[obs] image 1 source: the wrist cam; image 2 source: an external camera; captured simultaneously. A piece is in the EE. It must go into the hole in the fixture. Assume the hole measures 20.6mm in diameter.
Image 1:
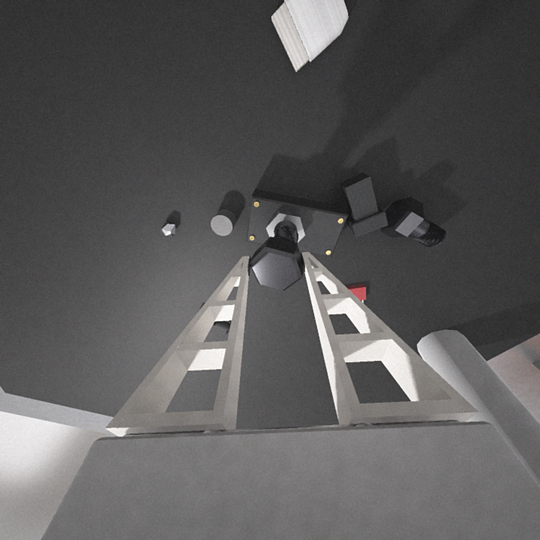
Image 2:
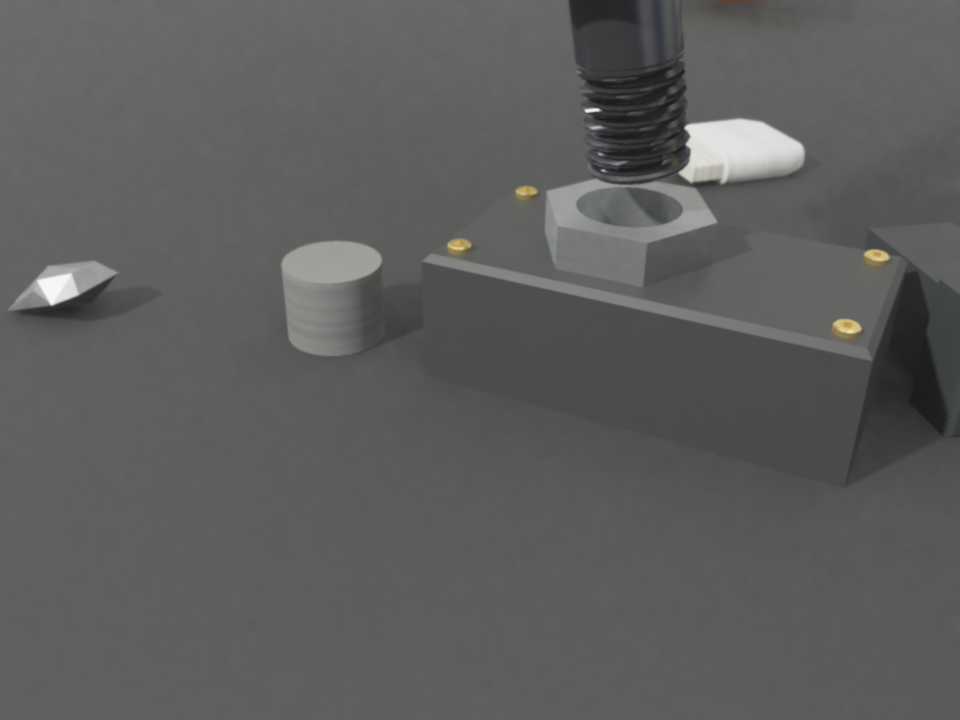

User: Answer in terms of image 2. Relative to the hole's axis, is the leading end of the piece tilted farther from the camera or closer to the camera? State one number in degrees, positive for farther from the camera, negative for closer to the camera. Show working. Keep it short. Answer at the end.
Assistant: Leading end at (639, 166)
20 mm back along its center line: (629, 61)
If it were straight, that would be at (647, 60)
The difference has a component of 0.8 px closer to the camera
At about 1.44 px/mm, that's 0.8 / 1.44 = 0.6 mm
Its rear end leans asin(0.6 / 20) = 2° that way, so its leading end points farther from the camera
So: 2

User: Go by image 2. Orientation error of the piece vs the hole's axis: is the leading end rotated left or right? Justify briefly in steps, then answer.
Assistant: Leading end at (639, 166)
20 mm back along its center line: (629, 61)
If it were straight, that would be at (647, 60)
The difference has a component of 18.0 px left
At about 5.6 px/mm, that's 18.0 / 5.6 = 3.2 mm
Its rear end leans asin(3.2 / 20) = 9° that way, so its leading end points right
So: Right
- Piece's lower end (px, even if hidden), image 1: (287, 235)
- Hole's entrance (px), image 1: (285, 231)
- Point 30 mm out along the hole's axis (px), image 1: (285, 247)
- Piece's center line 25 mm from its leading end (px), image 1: (281, 251)
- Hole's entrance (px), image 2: (629, 206)
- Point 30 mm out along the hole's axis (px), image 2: (642, 49)
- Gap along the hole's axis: 8.2 mm
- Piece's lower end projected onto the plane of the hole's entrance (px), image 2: (635, 206)
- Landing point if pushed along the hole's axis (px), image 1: (287, 231)
